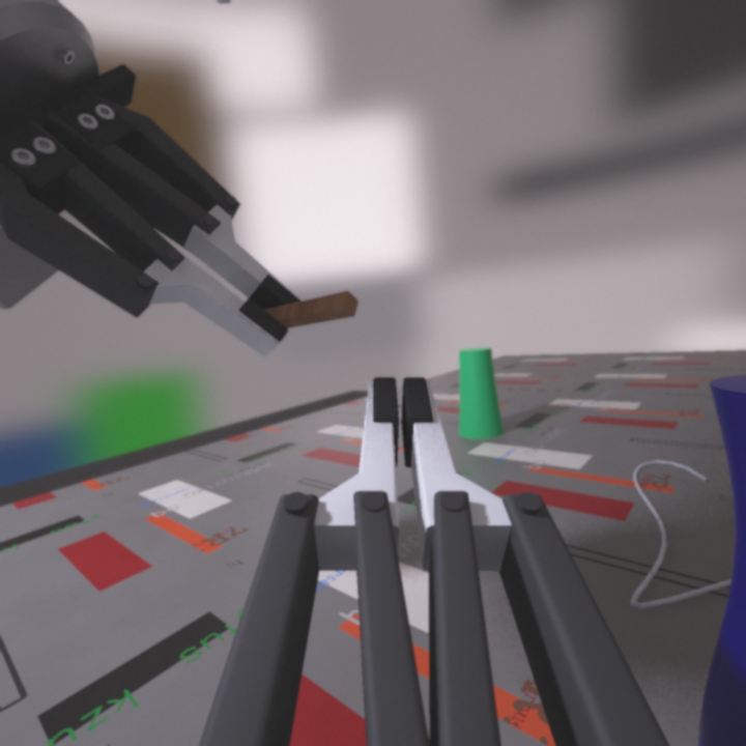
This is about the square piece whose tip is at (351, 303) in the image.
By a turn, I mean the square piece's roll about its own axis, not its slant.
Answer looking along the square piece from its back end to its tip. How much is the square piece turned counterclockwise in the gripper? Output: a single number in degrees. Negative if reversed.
-18
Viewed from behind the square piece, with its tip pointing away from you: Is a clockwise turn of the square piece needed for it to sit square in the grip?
No
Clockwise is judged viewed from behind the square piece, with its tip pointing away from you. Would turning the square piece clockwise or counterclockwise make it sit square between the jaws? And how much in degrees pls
18° counterclockwise
